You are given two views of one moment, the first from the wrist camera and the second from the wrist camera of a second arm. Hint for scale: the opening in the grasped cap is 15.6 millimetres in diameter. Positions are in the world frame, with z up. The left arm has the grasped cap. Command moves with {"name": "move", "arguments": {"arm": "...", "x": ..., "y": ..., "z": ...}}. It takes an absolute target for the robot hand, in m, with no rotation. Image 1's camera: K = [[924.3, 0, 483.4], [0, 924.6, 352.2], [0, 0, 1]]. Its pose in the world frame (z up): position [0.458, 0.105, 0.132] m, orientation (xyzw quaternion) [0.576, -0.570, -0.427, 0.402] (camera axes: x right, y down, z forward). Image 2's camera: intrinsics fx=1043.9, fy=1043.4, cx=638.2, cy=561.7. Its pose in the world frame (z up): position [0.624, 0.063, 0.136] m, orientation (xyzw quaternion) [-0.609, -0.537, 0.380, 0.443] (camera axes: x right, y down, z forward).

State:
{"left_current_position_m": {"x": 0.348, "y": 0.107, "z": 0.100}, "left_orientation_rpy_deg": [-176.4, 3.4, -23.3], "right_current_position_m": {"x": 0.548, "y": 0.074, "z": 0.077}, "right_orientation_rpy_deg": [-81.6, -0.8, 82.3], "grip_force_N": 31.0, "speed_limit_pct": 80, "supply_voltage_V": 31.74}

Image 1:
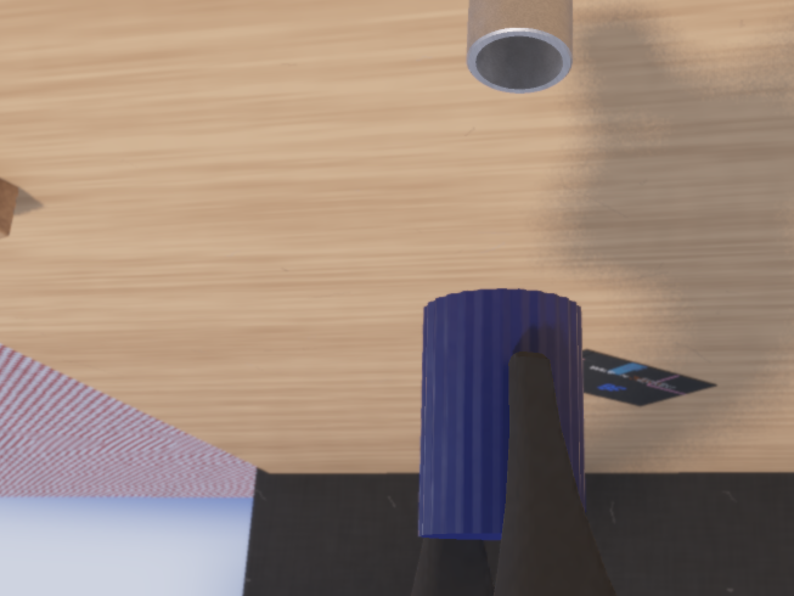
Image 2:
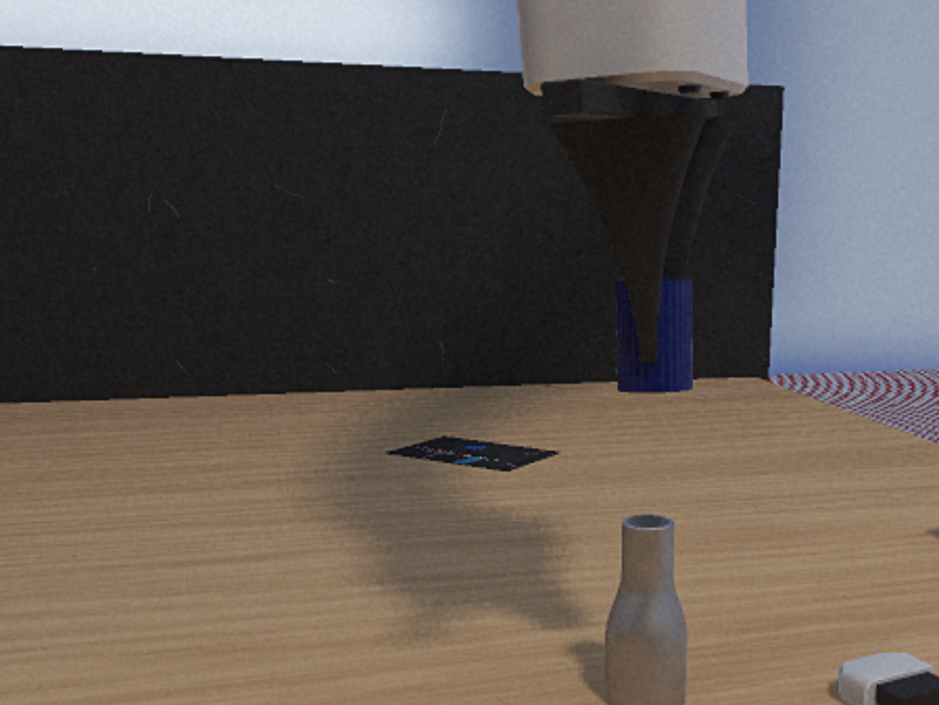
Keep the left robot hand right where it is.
{"name": "move", "arguments": {"arm": "left", "x": 0.348, "y": 0.107, "z": 0.100}}
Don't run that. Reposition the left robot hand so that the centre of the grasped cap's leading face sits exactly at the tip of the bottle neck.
{"name": "move", "arguments": {"arm": "left", "x": 0.349, "y": 0.106, "z": 0.064}}
